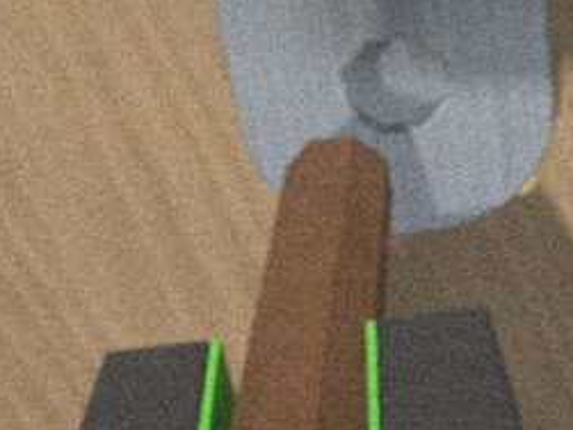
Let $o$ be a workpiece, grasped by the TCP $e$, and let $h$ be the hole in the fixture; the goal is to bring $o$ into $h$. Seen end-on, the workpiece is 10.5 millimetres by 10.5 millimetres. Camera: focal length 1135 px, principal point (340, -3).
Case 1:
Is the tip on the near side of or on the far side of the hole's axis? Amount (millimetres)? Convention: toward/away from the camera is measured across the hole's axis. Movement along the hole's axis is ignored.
far side, 1.3 mm
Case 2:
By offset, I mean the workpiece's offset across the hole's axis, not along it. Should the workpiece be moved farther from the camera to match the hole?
No
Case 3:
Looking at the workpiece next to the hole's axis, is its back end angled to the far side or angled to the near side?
far side
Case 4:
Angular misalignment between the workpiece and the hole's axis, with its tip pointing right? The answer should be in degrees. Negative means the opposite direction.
2
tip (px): (339, 180)
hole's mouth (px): (395, 86)
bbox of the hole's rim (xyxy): [344, 39, 446, 131]
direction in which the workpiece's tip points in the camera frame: [0.08, -0.44, 0.90]
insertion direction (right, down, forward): [0.05, -0.39, 0.92]
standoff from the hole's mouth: 19.1 mm
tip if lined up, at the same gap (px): (394, 172)
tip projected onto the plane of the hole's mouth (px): (347, 93)
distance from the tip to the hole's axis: 5.8 mm
